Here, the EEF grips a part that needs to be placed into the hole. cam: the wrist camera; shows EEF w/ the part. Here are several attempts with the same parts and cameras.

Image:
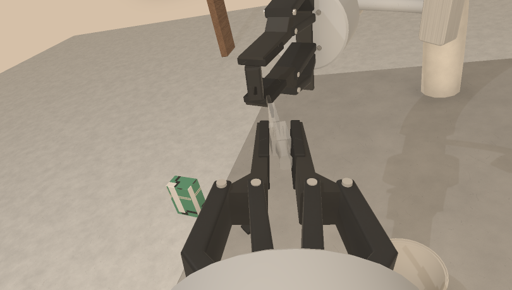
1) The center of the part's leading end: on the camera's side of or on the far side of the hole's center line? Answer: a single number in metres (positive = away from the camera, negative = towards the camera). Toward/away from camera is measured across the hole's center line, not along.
-0.0038
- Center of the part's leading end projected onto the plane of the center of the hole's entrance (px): (267, 86)

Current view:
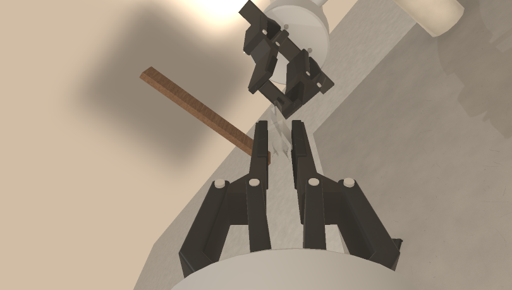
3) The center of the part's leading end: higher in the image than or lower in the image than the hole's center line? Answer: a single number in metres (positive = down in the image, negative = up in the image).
-0.0007
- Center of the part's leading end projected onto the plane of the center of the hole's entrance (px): (273, 100)

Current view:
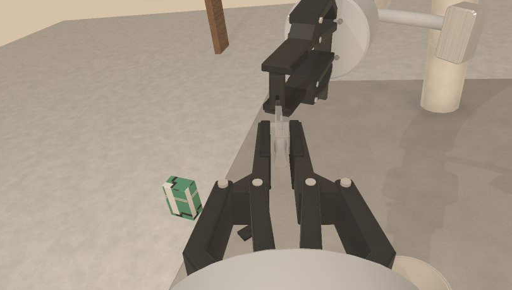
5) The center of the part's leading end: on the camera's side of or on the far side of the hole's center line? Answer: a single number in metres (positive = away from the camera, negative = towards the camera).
0.0000
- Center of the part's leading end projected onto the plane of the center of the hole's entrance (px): (277, 99)

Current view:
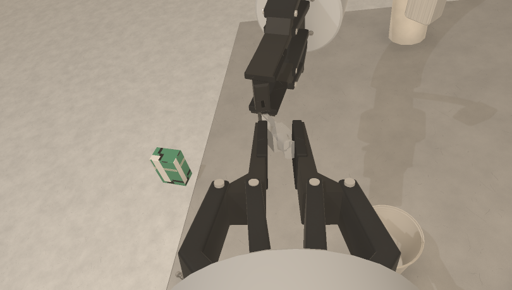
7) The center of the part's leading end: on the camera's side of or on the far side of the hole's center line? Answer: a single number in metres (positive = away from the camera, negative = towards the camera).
-0.0037
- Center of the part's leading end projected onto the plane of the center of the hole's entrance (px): (256, 101)

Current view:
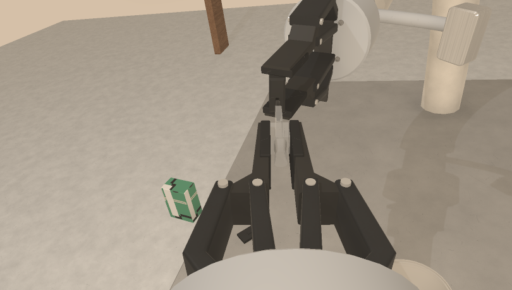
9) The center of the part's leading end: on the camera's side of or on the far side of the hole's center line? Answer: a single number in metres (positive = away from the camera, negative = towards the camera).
0.0000
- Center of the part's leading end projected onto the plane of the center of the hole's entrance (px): (277, 102)

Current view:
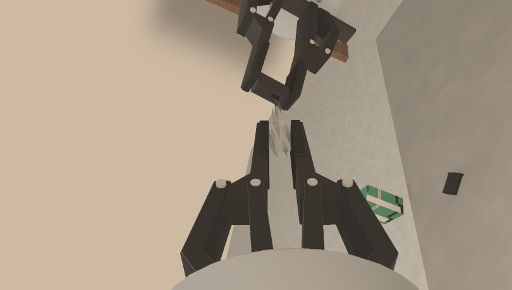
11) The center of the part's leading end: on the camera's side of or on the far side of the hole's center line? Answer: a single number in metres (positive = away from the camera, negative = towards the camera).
+0.0009
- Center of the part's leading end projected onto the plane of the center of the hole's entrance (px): (278, 98)

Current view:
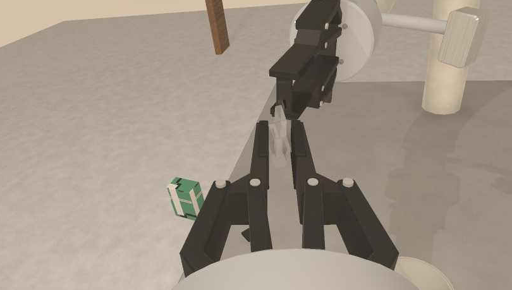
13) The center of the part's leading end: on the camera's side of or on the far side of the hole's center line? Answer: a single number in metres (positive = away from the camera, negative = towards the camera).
-0.0064
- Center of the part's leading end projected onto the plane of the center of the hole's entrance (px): (280, 96)

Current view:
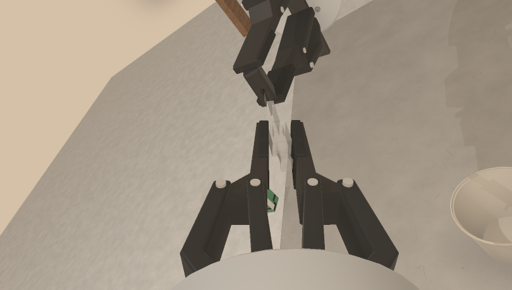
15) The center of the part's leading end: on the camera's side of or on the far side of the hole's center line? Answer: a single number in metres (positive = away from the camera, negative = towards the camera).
-0.0015
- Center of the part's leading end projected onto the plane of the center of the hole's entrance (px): (265, 90)
